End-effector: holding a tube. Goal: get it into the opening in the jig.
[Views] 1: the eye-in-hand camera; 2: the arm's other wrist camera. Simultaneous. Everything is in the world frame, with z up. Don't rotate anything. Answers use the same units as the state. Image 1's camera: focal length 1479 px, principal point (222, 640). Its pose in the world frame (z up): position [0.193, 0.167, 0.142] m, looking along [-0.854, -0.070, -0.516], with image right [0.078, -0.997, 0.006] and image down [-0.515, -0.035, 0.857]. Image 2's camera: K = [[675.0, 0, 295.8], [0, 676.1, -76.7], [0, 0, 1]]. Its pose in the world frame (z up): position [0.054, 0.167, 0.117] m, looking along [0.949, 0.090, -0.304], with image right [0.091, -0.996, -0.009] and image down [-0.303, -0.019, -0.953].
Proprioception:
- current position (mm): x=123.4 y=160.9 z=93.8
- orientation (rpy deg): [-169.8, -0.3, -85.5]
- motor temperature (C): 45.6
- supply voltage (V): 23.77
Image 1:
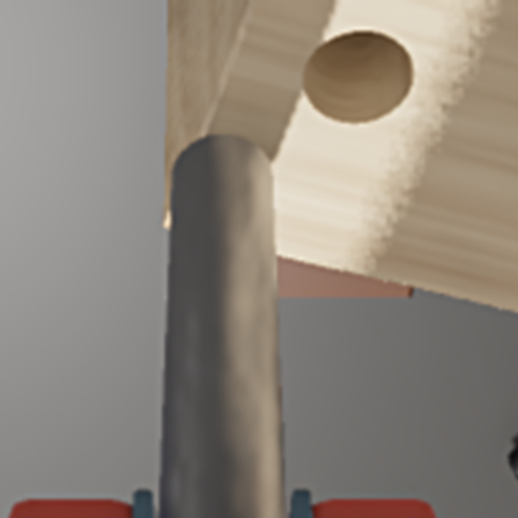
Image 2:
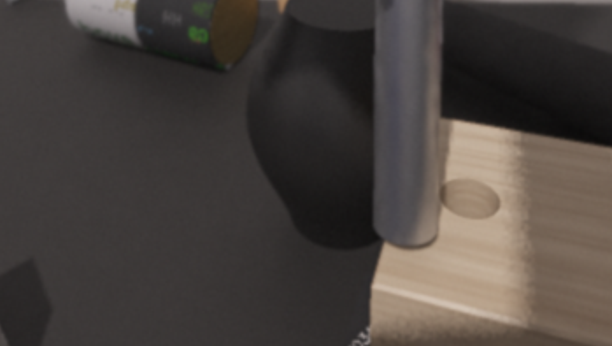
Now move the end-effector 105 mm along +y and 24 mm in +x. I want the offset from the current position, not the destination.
x=24.0 y=105.0 z=0.0
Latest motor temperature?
45.6 C
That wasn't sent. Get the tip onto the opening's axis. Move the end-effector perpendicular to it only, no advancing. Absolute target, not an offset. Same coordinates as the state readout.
x=131.1 y=152.2 z=93.8
